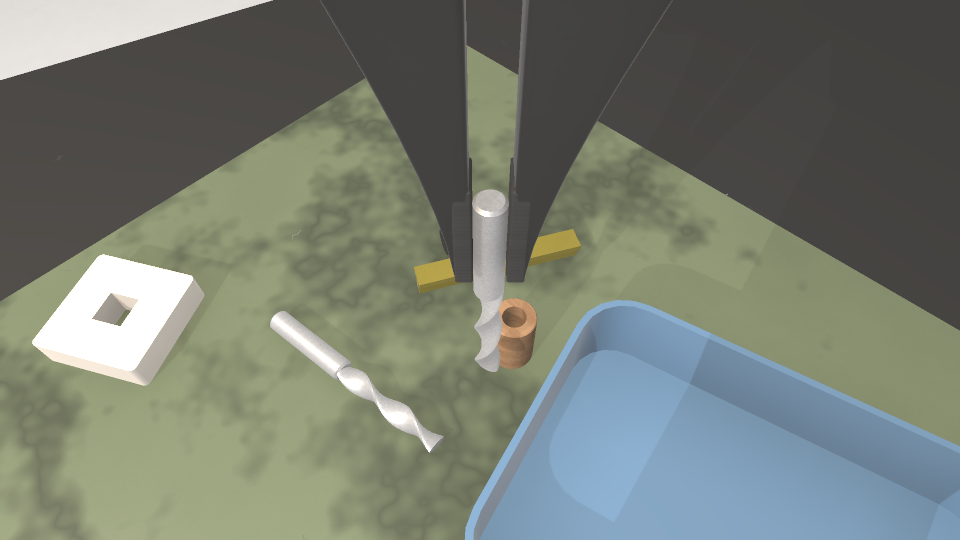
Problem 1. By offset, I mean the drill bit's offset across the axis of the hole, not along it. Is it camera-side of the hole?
Yes.
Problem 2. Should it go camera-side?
No.
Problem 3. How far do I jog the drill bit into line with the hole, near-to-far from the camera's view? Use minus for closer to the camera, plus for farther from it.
+21.7 mm
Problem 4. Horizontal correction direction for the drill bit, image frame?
right
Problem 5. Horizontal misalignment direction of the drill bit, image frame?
left
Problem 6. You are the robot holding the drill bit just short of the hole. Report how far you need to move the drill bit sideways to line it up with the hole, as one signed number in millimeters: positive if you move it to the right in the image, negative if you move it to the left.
+9.0 mm
